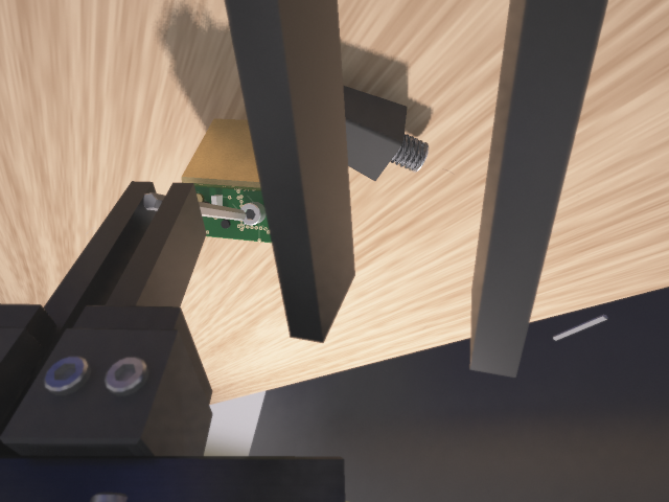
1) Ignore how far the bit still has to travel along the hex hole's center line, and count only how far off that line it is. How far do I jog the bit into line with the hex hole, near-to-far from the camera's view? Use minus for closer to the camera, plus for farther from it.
+1 mm
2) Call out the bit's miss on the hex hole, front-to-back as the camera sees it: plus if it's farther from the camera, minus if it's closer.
-1 mm
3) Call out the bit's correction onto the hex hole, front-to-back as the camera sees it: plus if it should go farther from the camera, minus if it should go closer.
+1 mm
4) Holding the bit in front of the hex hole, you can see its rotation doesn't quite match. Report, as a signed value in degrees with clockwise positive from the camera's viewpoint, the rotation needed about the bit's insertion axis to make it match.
+13 degrees
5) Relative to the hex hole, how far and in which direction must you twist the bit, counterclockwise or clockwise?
Twist it 13° clockwise.
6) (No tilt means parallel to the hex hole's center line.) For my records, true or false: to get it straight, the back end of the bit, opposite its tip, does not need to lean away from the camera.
False
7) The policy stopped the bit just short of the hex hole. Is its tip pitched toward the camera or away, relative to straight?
Its tip is pitched away from the camera.
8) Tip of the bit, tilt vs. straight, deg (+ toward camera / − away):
-6°
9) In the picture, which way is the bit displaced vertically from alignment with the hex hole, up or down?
Up
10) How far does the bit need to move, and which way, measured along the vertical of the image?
1 mm toward the bottom
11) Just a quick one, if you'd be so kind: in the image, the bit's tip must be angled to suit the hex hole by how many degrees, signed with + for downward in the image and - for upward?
-10°
